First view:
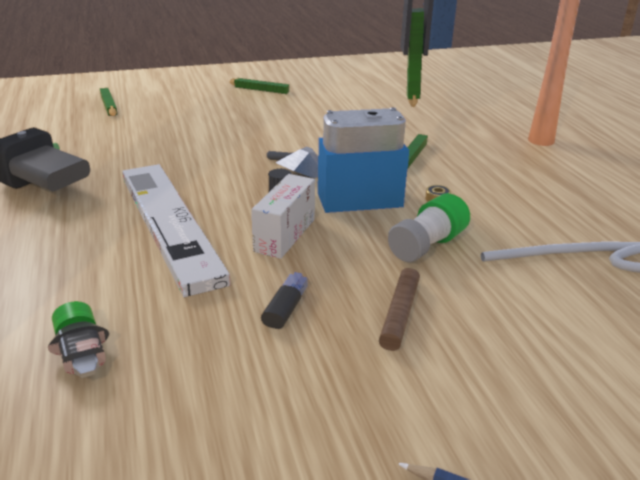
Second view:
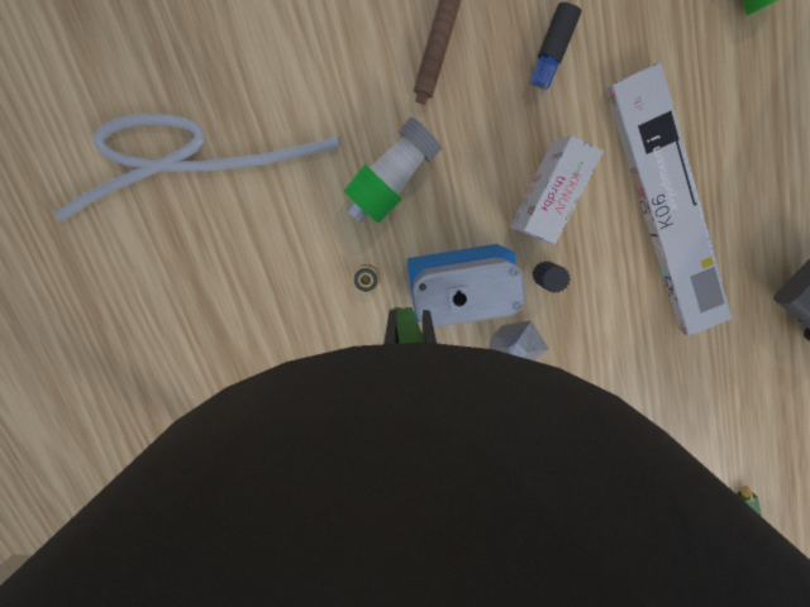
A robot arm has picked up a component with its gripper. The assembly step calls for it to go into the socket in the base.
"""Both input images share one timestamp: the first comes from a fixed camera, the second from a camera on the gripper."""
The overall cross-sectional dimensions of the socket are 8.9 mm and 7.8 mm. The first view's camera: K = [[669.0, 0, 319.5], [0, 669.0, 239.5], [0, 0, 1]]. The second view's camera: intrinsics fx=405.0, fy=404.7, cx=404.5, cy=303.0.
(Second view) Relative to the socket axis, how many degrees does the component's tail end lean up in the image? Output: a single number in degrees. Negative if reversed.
3
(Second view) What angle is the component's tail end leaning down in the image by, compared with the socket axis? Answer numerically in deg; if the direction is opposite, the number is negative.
-3
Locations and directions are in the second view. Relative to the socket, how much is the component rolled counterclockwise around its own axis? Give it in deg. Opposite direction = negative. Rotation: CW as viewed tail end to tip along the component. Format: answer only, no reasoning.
-10
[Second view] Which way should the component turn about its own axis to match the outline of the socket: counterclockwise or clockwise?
counterclockwise
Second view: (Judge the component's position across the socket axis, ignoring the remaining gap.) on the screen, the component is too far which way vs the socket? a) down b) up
a
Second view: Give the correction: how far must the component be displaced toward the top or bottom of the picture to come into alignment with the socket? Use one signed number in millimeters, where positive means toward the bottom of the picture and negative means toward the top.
-6 mm
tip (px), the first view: [413, 106]
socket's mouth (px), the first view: [372, 113]
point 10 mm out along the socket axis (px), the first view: [373, 99]
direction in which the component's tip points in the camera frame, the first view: [0.05, 0.83, 0.56]
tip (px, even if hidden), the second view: [402, 312]
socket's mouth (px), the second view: [459, 299]
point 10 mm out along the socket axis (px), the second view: [462, 304]
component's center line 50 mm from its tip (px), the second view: [408, 339]
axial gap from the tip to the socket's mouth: 3 mm
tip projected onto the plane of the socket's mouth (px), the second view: [402, 311]
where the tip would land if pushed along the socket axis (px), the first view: [412, 110]
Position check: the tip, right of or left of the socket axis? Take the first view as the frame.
right
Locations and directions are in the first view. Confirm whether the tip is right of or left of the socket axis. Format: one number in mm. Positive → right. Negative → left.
29
